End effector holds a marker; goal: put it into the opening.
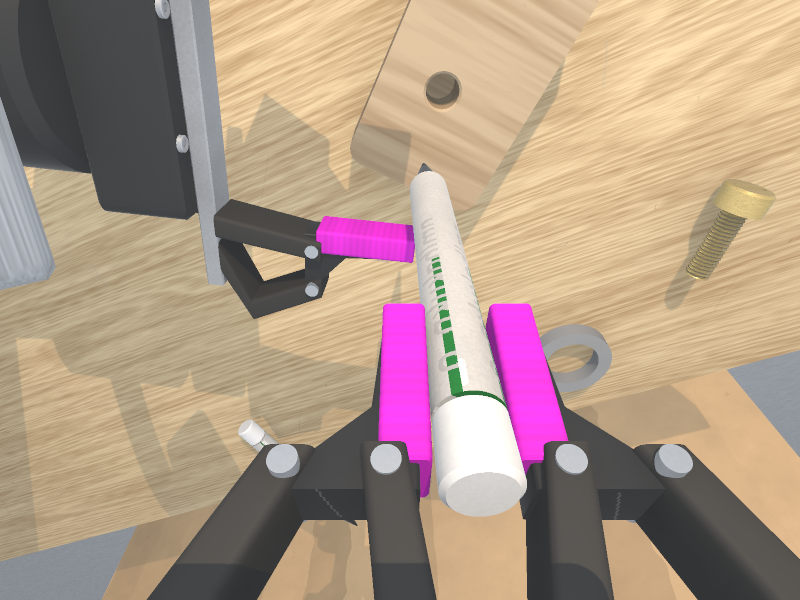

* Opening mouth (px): (442, 92)
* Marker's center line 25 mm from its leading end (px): (428, 188)
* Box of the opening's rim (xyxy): [426, 73, 459, 109]
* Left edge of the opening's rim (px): (426, 92)
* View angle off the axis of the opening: 12 degrees
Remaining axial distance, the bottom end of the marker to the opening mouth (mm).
Unclear when looking along the axis: probably 7 to 29 mm. A look from the side would settle it.
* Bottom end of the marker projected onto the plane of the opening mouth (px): (421, 149)
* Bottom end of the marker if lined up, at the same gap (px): (446, 102)
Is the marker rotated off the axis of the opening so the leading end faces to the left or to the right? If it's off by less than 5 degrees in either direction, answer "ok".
ok
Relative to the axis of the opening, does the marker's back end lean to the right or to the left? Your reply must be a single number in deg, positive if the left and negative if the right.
-1
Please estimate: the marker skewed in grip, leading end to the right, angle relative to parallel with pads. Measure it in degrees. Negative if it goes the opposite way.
-1
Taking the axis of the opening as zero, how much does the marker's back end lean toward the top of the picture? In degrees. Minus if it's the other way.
0
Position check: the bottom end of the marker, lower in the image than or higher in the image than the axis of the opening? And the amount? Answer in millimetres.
23 mm lower
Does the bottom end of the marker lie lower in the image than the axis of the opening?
Yes
